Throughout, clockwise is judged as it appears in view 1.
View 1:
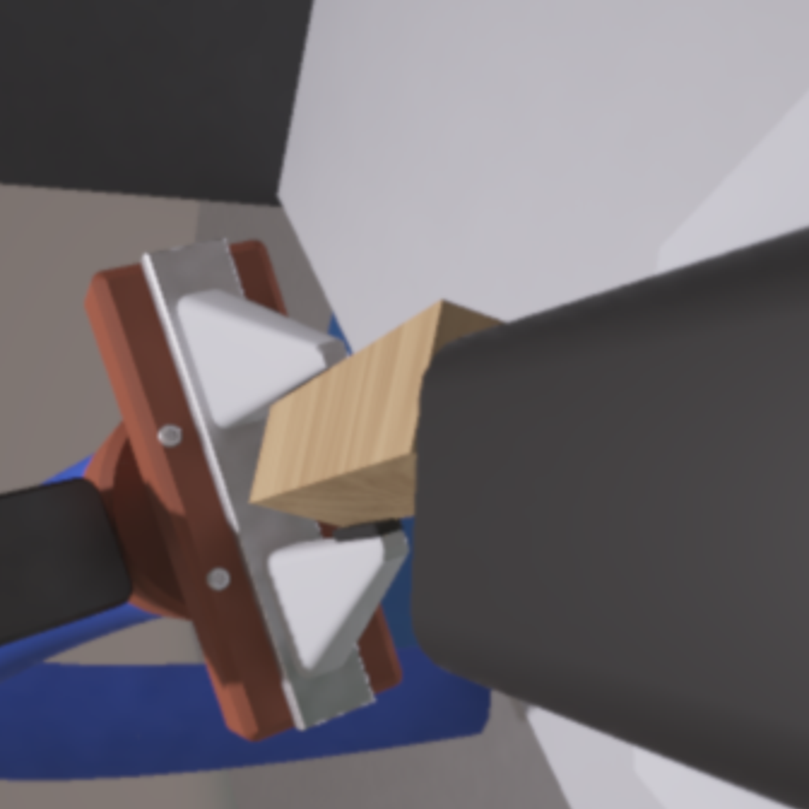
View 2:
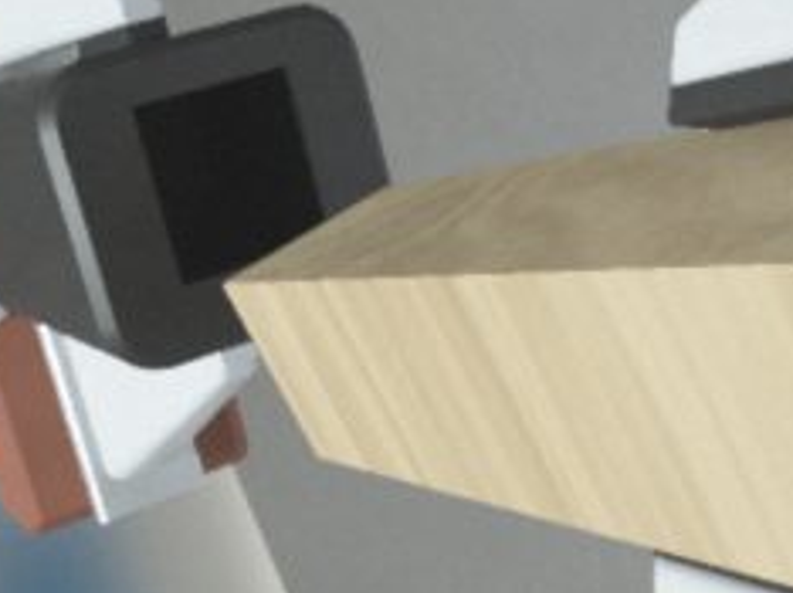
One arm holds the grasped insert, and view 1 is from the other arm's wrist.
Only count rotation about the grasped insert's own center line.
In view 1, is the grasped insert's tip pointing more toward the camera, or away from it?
toward

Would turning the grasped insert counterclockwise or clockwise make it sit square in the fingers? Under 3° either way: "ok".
counterclockwise

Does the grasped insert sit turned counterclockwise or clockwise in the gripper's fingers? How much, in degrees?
clockwise, 31.2°
